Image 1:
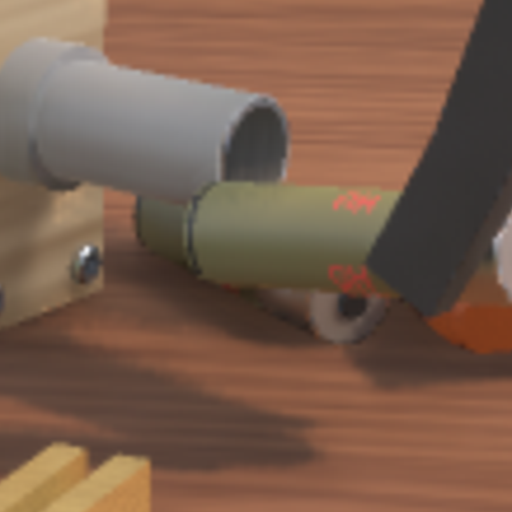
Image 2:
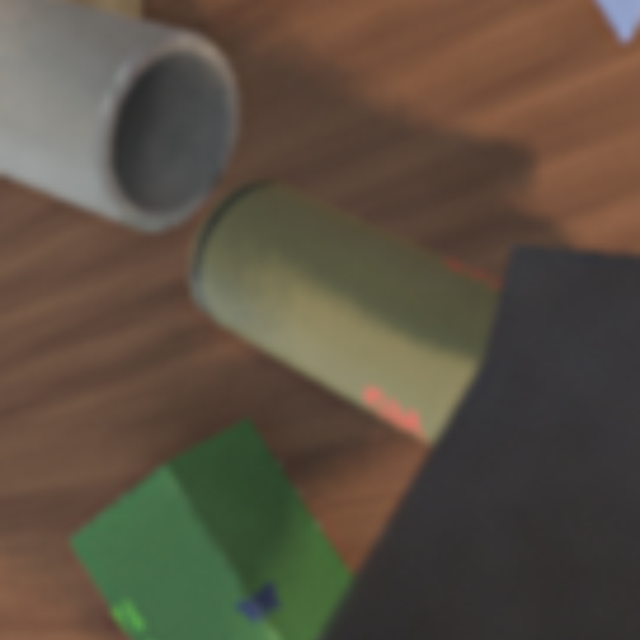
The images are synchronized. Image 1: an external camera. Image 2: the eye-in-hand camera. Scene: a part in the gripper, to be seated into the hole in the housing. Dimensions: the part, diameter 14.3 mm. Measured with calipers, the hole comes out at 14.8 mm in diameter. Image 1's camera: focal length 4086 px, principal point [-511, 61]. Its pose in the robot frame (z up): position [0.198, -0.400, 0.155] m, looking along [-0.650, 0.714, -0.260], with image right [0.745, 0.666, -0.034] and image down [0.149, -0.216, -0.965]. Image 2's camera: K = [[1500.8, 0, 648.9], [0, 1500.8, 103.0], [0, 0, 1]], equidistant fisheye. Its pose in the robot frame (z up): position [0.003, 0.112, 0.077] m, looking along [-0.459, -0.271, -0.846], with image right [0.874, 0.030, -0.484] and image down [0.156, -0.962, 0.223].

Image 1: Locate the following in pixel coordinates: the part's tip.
[213, 231]
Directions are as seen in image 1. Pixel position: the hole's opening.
[255, 157]
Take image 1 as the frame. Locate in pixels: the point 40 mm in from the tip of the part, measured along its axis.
[462, 248]
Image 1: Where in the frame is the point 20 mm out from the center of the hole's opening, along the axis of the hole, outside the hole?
[378, 183]
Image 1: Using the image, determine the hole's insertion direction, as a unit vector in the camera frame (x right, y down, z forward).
[-0.70, -0.16, 0.69]
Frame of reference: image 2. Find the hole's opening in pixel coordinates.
[172, 133]
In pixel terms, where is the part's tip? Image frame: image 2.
[248, 251]
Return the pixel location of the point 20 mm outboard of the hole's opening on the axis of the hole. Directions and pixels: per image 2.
[345, 190]
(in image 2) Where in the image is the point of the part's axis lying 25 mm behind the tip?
[437, 348]
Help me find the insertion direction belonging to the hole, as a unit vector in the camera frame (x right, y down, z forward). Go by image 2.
[-0.87, -0.21, 0.44]
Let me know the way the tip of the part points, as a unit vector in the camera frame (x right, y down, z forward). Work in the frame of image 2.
[-0.79, -0.26, 0.56]
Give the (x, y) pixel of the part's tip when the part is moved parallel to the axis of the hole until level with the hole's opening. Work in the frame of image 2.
[232, 245]
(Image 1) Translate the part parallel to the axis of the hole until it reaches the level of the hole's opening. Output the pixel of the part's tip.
[200, 229]
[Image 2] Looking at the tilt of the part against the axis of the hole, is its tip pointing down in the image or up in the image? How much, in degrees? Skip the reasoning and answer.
up, 4.8°
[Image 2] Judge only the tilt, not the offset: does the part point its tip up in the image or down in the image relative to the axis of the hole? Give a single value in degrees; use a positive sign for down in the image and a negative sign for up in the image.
-4.8
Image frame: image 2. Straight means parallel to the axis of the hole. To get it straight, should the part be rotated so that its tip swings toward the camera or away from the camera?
Toward the camera
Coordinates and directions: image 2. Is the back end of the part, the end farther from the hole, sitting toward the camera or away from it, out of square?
Toward the camera
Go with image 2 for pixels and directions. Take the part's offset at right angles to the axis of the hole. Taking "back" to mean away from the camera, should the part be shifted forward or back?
forward
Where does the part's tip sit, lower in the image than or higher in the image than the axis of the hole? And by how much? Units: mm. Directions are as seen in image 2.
lower, 7.7 mm
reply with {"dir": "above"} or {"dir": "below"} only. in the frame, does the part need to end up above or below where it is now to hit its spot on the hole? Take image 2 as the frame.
{"dir": "above"}
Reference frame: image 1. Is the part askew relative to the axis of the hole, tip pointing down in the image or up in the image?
down
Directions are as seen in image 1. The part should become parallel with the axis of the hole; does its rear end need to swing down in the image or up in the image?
down
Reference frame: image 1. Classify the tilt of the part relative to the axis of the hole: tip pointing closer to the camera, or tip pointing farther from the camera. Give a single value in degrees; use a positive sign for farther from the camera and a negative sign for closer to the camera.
3.8
